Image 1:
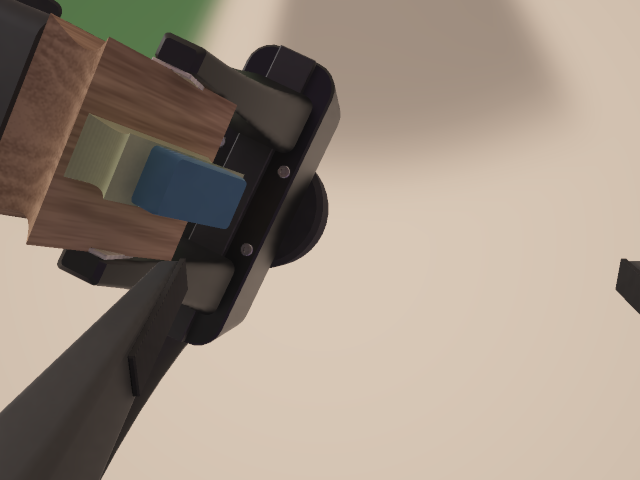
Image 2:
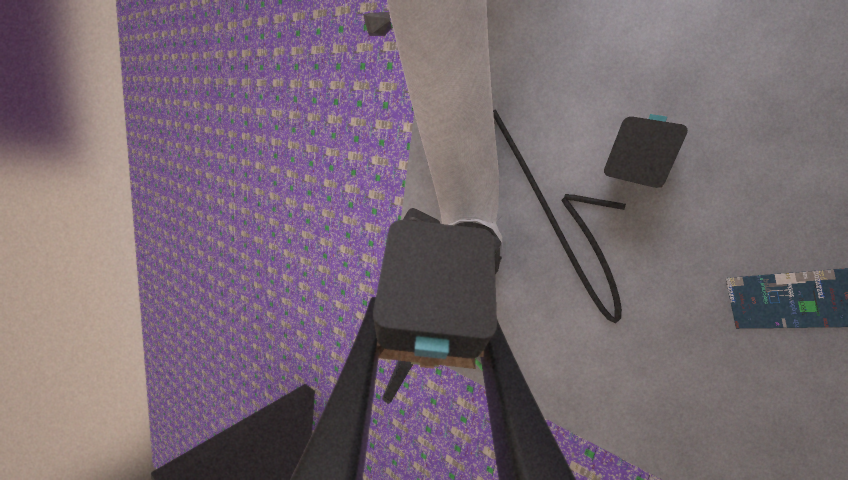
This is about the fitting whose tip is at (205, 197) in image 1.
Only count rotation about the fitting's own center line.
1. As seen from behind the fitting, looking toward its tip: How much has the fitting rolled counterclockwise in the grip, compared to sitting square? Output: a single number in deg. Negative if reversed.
-4
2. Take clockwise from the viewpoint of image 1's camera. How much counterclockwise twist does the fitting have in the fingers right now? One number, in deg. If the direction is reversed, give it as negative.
4
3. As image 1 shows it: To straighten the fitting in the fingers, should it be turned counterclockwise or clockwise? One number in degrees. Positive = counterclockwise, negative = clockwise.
-4
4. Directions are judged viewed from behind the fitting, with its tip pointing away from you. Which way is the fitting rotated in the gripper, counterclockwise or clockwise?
Clockwise
